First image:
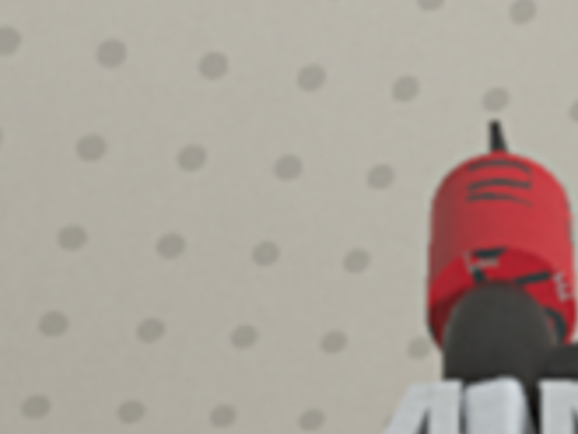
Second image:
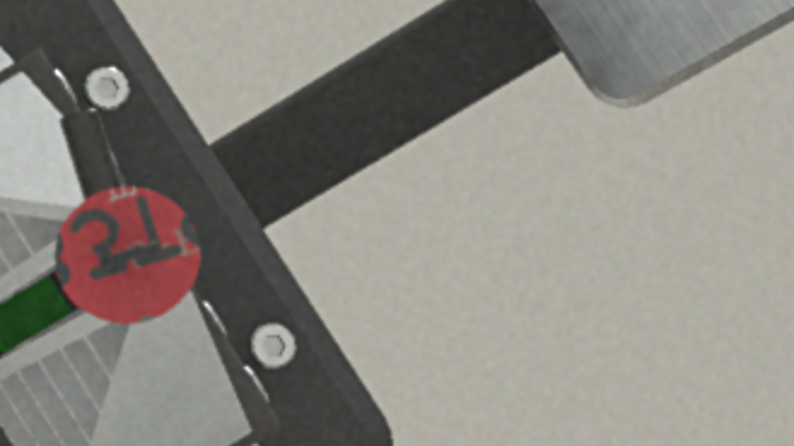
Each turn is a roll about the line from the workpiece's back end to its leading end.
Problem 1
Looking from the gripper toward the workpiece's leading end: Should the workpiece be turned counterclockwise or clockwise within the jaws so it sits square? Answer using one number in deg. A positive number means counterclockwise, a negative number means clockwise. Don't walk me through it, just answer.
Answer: -15

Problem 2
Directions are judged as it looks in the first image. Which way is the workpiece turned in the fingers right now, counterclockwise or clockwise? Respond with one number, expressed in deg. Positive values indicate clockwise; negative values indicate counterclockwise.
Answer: -15
